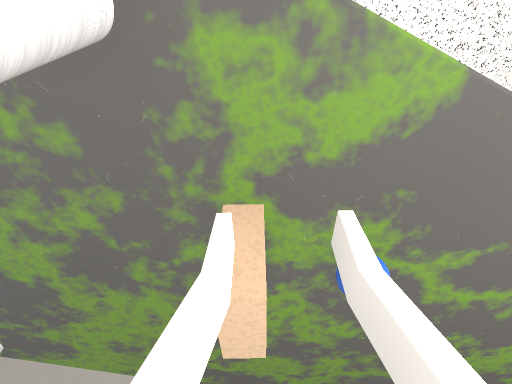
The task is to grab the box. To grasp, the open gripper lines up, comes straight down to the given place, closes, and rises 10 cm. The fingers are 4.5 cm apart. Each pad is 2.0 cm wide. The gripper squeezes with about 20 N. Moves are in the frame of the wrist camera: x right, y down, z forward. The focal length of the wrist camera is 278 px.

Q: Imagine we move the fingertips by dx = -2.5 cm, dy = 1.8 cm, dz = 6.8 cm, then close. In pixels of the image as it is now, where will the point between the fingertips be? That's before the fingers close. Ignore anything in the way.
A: (237, 241)

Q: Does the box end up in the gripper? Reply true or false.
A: true

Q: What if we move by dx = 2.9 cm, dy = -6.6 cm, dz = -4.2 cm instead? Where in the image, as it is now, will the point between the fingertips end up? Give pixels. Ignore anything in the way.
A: (396, 24)

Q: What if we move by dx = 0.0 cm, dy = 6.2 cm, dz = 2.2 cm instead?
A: (279, 341)

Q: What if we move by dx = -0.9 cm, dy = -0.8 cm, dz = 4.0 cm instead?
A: (261, 205)

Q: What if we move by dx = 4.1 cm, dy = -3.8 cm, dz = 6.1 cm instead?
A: (336, 159)

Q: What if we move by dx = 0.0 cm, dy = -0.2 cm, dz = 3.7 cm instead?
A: (277, 217)

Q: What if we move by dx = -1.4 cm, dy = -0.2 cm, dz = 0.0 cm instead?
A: (252, 224)

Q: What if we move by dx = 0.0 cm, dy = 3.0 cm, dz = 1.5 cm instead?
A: (280, 284)

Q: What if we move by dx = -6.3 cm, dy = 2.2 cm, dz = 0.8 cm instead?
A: (148, 271)
